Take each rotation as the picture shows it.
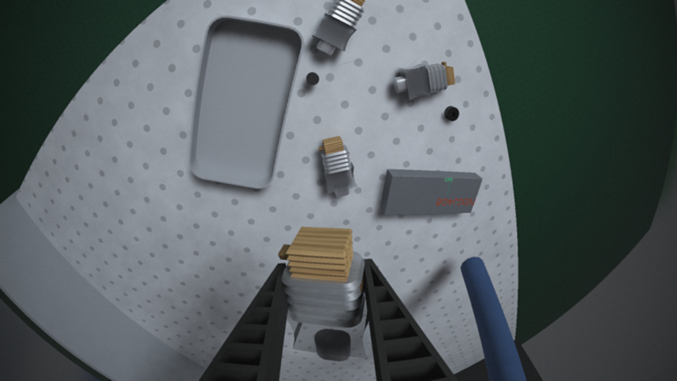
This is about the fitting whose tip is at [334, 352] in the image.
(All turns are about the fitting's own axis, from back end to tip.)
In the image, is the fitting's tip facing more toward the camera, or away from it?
away
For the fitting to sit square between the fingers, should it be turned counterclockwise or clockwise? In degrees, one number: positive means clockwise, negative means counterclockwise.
-12
